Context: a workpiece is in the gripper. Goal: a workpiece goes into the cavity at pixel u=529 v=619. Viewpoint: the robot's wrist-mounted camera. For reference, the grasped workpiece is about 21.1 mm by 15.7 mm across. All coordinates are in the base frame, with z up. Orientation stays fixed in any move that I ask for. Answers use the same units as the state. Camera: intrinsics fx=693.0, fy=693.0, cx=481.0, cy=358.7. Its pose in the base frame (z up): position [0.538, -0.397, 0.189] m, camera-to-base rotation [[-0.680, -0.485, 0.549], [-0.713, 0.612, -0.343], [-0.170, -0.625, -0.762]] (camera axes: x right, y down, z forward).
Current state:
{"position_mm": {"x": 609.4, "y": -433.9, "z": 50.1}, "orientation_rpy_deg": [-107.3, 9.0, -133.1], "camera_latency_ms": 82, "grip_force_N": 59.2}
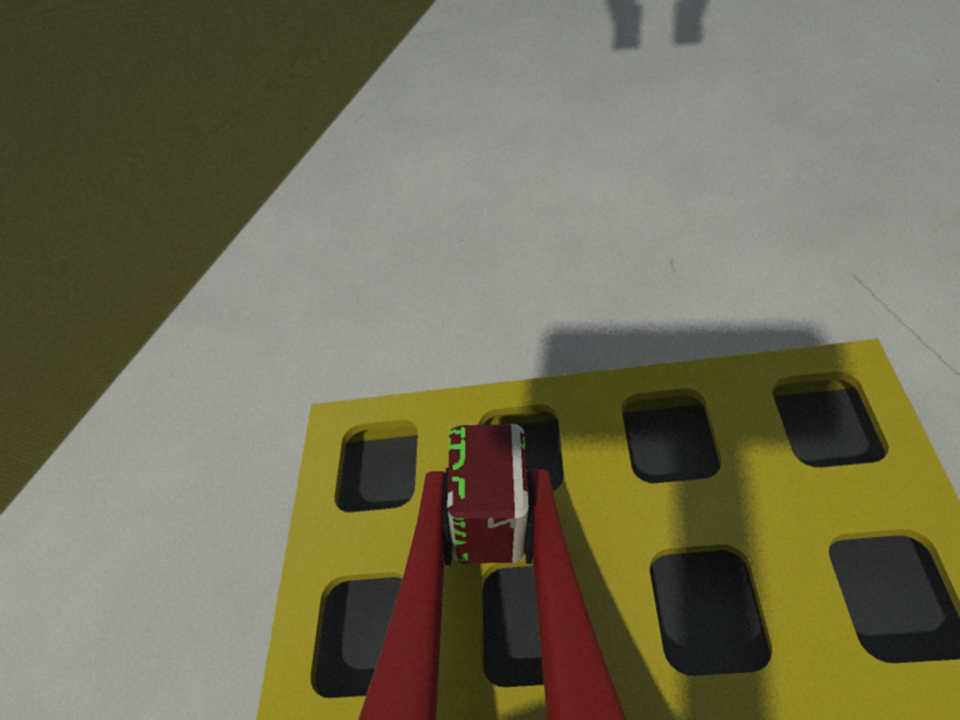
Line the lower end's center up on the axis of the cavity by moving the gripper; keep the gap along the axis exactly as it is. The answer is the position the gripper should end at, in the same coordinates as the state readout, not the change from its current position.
{"x": 588.8, "y": -425.1, "z": 50.1}
